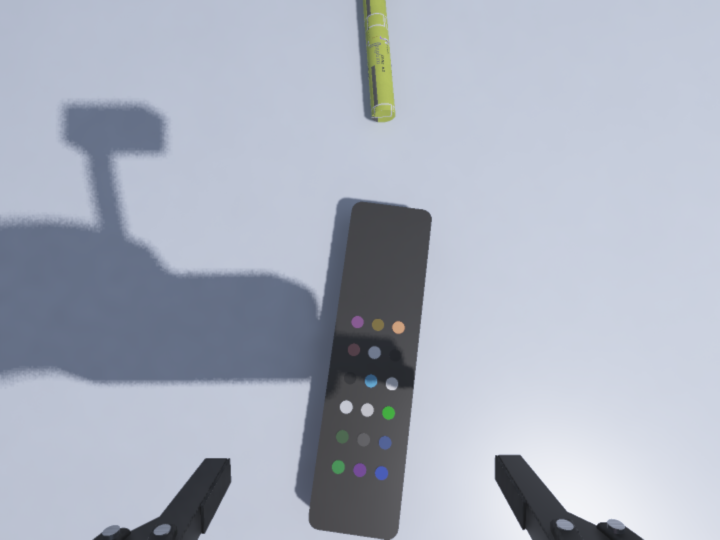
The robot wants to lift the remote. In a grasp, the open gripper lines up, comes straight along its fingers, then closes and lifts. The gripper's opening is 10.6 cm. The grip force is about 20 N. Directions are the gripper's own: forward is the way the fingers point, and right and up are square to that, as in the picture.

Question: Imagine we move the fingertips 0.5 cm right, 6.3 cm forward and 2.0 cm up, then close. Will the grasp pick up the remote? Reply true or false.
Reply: false
